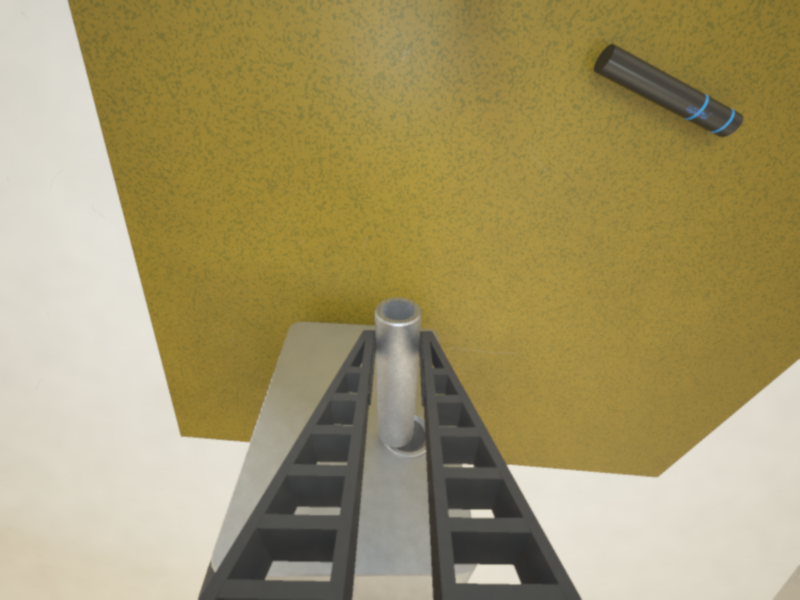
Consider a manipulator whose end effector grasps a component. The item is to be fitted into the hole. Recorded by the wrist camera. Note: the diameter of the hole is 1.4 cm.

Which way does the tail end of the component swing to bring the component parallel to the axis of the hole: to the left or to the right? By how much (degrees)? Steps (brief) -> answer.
Leading end at (395, 431)
50 mm back along its center line: (397, 328)
If it were straight, that would be at (411, 329)
The difference has a component of 13.3 px to the left
At about 3.43 px/mm, that's 13.3 / 3.43 = 3.9 mm
Its tail end leans asin(3.9 / 50) = 4° that way, so its leading end points to the right
=> Right, 4°

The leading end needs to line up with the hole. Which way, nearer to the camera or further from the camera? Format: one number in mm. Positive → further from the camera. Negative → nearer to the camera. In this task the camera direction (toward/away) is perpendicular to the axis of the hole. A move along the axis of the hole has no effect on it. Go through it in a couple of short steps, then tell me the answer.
Leading end at (395, 431), hole at (407, 431)
Gap along the axis ≈ 0.7 mm
Pushed straight in, it lands at (395, 432)
Its miss has a component of 2.7 px nearer to the camera
Scale that way ≈ 2.34 px/mm
Offset = 2.7 / 2.34 = 1.2 mm
=> 1.2
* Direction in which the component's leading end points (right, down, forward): [-0.02, 0.81, 0.58]
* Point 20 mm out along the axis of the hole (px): (413, 397)
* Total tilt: 4°
